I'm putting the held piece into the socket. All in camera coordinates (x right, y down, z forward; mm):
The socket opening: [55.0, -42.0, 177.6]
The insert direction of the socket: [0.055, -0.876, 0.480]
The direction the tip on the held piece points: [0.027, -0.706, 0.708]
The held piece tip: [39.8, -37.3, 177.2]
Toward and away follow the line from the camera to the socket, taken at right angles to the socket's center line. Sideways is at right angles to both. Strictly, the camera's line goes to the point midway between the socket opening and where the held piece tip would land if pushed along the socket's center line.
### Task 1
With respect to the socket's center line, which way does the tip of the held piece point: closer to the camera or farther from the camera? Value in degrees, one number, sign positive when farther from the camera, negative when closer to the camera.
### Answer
15
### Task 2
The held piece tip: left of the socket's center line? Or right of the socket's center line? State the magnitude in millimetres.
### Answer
14.9 mm left
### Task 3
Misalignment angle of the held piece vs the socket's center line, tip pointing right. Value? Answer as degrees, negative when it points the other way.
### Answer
-6
